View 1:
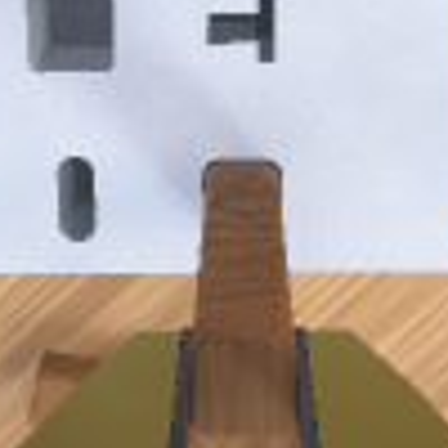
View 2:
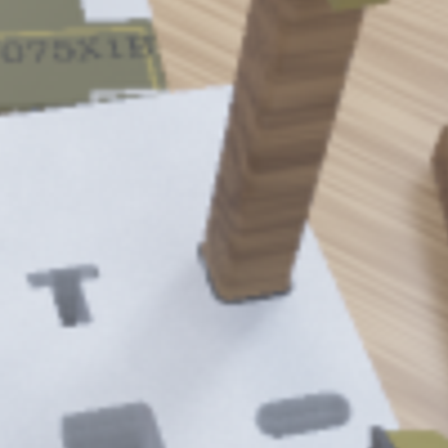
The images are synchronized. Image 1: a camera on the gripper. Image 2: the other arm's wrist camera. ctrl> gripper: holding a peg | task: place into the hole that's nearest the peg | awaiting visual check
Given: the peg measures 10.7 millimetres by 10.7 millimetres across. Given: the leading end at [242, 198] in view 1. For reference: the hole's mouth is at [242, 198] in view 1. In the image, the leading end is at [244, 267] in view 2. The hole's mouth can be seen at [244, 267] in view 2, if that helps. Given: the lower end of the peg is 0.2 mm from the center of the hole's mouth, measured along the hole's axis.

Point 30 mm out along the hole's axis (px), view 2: [279, 122]
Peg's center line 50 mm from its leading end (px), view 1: [243, 321]
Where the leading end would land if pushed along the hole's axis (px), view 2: [244, 267]
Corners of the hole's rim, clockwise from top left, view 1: [202, 159], [282, 159], [282, 235], [203, 236]
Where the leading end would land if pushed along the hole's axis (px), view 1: [242, 198]
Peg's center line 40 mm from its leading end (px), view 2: [292, 64]
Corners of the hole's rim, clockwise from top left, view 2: [192, 241], [271, 229], [298, 294], [217, 307]
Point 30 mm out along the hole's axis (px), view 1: [243, 263]
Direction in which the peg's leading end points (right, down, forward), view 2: [-0.05, 0.64, 0.77]
